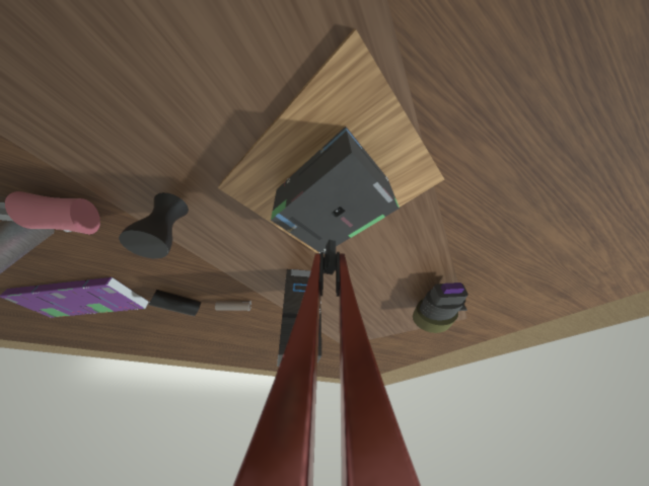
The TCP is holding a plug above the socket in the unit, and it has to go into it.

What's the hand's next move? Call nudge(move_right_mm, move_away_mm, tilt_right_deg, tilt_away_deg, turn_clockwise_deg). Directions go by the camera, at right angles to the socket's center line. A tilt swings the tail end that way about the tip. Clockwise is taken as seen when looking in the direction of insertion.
nudge(5.9, -11.5, 3, -2, 31)

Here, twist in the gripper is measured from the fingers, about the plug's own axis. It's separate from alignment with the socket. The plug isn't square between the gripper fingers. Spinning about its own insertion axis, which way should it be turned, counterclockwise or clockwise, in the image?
counterclockwise

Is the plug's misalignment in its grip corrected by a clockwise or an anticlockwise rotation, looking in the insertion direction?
Anticlockwise

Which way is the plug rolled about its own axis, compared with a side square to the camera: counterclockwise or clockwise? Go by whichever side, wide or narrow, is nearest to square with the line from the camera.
Clockwise

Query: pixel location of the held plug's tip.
(330, 243)

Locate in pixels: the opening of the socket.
(338, 212)

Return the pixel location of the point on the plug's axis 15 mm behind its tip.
(330, 264)

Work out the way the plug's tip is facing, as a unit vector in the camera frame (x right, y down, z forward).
[0.02, -0.76, 0.64]

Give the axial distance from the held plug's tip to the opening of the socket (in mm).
14.1 mm

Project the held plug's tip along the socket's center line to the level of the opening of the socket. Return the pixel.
(329, 226)

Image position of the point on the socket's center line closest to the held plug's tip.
(339, 228)
